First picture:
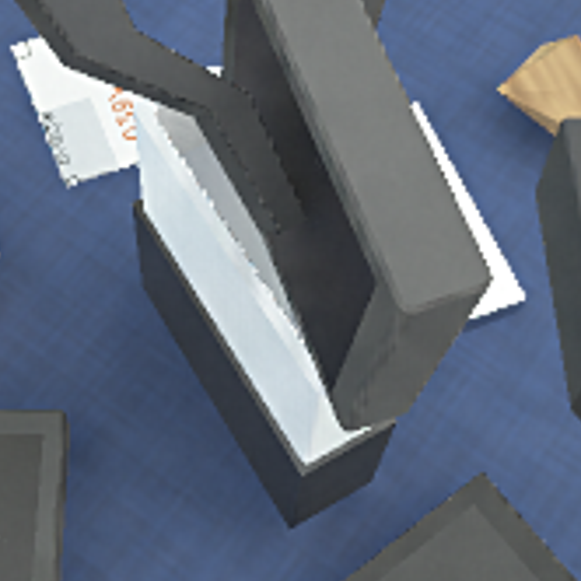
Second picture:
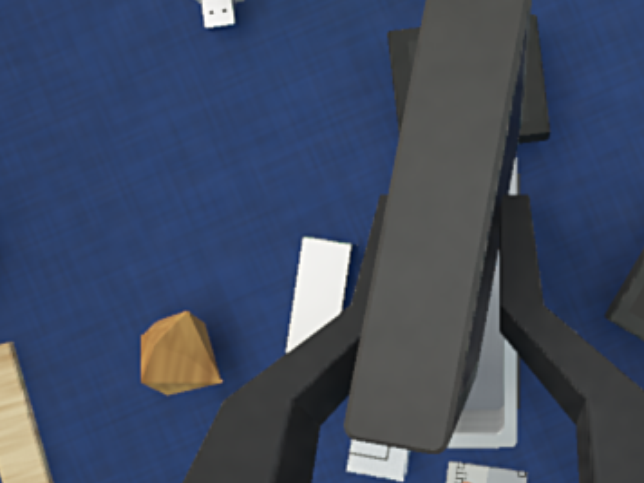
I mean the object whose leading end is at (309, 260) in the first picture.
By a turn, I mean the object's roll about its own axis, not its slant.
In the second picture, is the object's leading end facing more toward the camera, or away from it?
away
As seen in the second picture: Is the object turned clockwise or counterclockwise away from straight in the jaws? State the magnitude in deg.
clockwise, 10 degrees
